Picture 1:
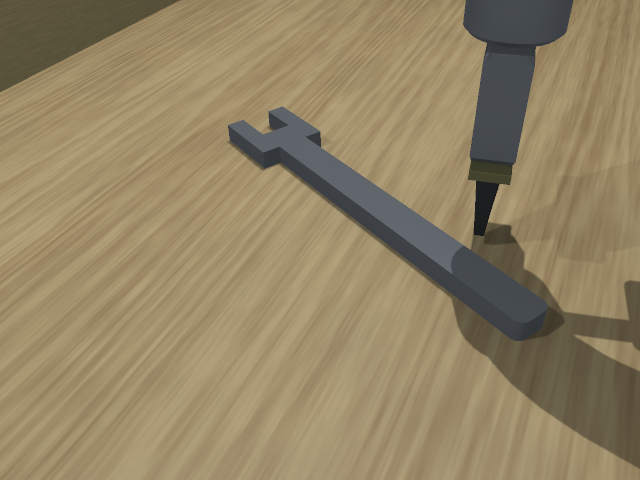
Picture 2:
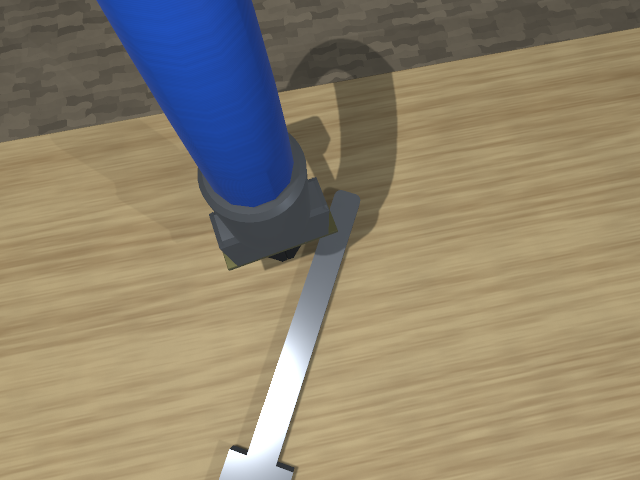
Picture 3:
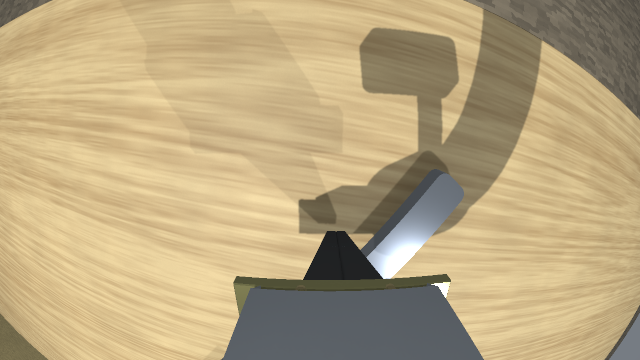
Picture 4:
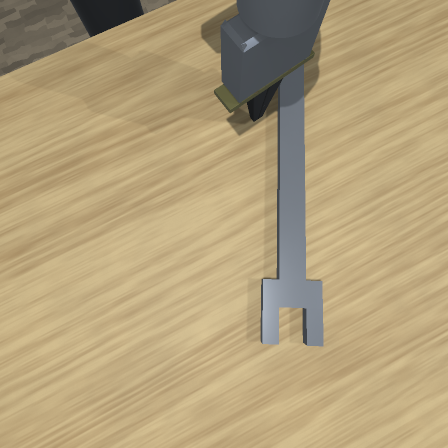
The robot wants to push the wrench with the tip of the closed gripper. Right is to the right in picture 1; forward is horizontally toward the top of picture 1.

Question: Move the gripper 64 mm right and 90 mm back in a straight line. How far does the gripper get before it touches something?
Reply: All the way
